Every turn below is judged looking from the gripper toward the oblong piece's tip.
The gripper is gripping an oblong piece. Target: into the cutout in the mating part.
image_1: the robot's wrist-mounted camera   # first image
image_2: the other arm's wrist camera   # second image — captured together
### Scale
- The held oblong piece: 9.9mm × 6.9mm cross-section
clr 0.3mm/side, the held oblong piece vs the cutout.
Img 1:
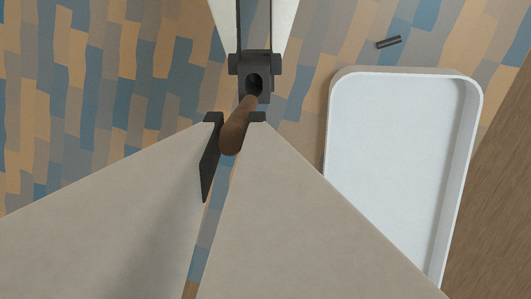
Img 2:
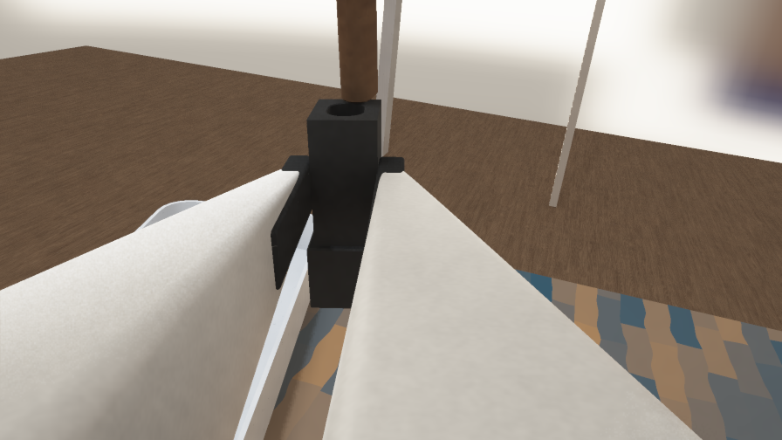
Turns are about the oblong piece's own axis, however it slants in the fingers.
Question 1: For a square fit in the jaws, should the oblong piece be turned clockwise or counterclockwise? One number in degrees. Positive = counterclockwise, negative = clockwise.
+18
